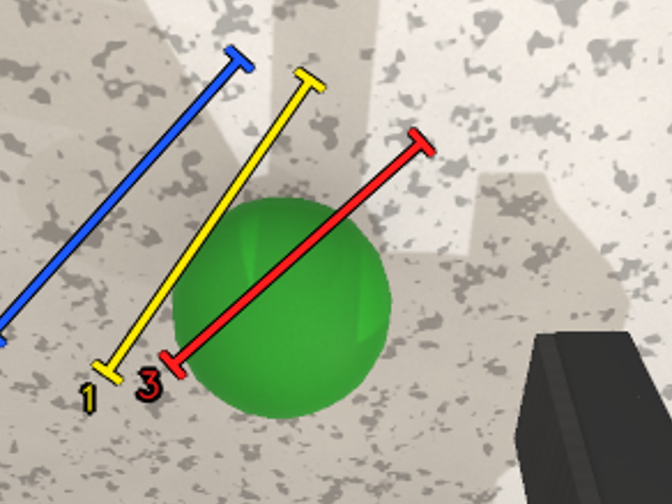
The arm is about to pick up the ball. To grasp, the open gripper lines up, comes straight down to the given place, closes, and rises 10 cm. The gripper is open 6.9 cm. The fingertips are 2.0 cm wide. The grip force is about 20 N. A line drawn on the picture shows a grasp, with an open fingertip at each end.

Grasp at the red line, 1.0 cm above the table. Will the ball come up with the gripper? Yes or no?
Yes
